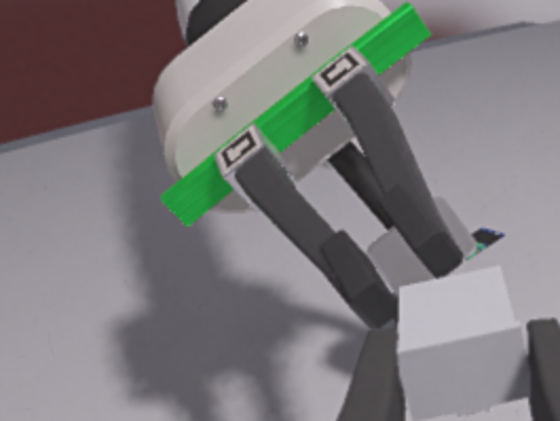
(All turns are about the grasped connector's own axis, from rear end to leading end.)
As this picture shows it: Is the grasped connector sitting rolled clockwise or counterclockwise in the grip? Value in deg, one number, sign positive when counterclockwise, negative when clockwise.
+9
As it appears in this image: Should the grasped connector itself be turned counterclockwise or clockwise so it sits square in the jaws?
clockwise
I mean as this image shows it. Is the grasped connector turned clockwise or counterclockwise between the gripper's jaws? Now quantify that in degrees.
counterclockwise, 9°
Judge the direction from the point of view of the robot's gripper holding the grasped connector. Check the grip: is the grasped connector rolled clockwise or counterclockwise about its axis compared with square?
counterclockwise
